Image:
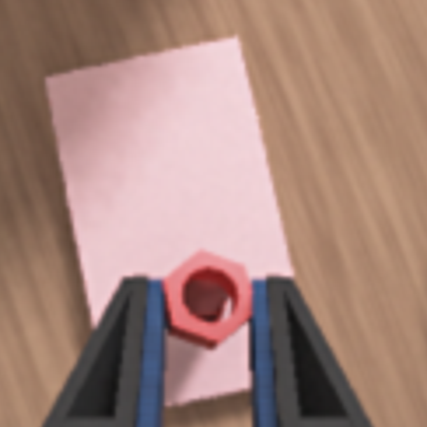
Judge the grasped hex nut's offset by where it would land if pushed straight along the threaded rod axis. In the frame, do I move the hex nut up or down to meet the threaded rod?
up
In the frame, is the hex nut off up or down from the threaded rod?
down
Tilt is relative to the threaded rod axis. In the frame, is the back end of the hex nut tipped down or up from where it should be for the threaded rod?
up
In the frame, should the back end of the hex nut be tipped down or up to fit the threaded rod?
down
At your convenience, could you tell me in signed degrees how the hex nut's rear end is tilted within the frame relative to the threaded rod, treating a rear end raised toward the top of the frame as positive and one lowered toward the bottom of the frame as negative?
+9°
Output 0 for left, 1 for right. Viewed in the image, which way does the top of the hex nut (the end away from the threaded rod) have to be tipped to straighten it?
0
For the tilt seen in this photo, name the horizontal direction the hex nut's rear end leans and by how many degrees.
Right, 9°
